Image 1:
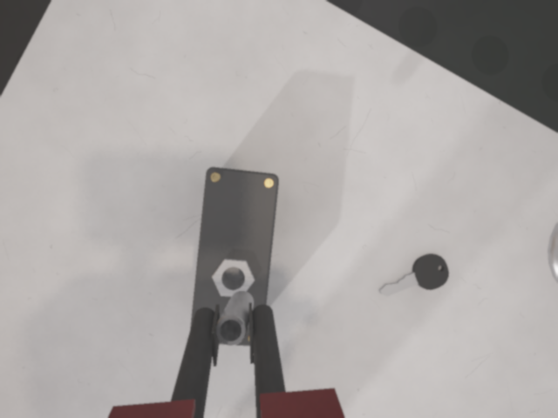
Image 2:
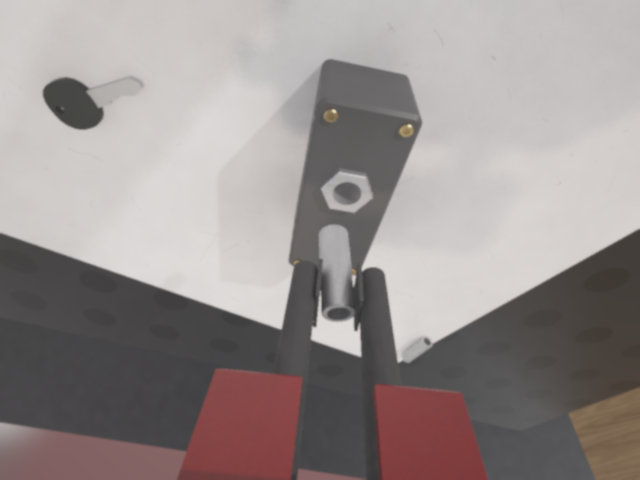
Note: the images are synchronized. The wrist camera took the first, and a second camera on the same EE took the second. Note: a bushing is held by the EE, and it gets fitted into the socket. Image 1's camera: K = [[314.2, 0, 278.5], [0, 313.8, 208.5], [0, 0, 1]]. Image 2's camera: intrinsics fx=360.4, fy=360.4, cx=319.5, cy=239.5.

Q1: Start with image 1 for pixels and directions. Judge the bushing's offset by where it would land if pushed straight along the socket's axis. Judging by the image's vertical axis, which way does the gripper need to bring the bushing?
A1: Up
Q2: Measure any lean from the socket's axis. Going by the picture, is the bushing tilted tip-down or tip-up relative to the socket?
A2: tip-down
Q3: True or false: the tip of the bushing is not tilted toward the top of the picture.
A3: True
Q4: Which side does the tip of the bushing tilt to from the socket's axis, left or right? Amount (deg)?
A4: 4.2° right
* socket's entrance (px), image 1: (233, 278)
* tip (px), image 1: (241, 302)
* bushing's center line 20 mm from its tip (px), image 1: (235, 318)
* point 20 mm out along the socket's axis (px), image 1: (230, 289)
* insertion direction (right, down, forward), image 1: [-0.08, -0.02, 1.00]
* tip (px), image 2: (333, 234)
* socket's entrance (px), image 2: (347, 193)
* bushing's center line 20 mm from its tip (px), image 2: (336, 281)
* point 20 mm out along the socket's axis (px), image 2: (347, 227)
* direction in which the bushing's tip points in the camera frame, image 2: [-0.02, -0.74, 0.67]
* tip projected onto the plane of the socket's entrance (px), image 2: (334, 185)
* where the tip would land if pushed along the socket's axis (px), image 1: (243, 285)
